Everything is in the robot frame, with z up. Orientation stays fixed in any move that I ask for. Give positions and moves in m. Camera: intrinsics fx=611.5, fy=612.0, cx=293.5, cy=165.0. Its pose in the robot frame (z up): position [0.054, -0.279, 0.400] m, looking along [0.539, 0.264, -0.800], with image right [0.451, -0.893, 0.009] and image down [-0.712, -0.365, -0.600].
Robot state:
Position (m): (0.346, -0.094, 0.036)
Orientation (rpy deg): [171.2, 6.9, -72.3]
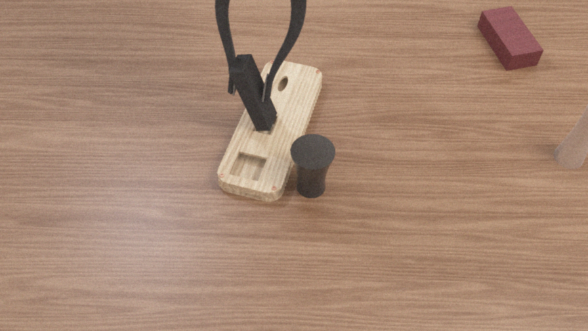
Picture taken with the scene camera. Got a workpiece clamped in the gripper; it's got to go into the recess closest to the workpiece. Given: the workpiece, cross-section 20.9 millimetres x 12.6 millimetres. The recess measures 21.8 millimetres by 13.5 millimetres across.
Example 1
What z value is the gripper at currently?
0.036

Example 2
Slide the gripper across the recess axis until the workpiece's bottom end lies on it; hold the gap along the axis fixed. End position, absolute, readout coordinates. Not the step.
(0.347, -0.093, 0.036)
